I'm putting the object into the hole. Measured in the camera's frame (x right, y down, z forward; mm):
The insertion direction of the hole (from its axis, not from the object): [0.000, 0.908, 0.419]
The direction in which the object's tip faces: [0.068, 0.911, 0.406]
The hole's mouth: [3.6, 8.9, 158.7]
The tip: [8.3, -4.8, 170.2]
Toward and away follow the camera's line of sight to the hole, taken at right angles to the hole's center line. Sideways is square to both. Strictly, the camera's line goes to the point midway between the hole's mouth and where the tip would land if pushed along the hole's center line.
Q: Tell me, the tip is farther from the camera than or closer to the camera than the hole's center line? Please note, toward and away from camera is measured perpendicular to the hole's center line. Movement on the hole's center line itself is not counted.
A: farther

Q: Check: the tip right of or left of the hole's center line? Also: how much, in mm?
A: 4.1 mm right

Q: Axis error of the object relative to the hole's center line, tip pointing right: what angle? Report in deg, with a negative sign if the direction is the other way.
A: +4

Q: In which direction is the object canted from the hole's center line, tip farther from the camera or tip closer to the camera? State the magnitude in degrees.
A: 1° closer
